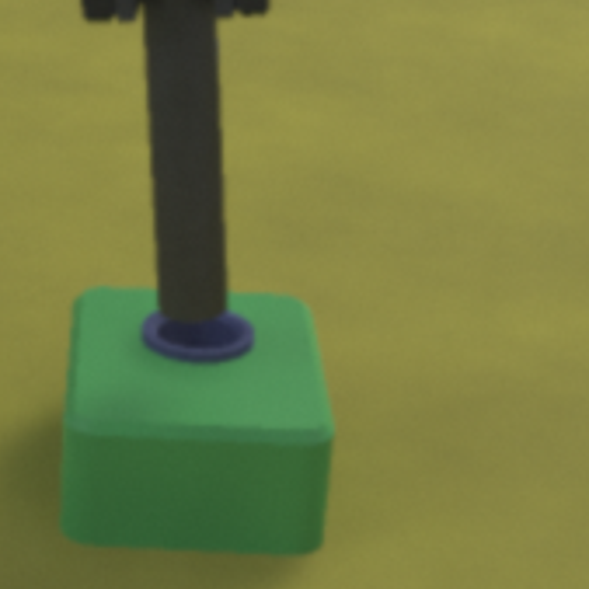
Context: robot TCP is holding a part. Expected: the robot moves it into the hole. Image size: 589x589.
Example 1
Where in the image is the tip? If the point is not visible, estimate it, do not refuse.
(193, 307)

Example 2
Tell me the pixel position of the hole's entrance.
(198, 328)

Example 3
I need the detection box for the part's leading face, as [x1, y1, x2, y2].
[158, 293, 228, 322]

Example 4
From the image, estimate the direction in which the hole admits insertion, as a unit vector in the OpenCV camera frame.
[-0.02, 0.92, 0.40]

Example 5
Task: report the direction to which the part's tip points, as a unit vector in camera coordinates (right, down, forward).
[0.08, 0.92, 0.37]

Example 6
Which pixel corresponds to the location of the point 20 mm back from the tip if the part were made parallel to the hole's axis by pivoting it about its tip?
(202, 166)

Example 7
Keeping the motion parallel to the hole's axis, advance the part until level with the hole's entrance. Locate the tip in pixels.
(190, 359)

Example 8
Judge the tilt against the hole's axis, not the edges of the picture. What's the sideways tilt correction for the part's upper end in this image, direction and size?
Right, 6°

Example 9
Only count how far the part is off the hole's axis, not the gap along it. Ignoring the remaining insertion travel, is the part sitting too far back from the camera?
No.

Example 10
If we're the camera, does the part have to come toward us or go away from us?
away from us

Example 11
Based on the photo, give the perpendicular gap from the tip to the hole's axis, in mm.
10
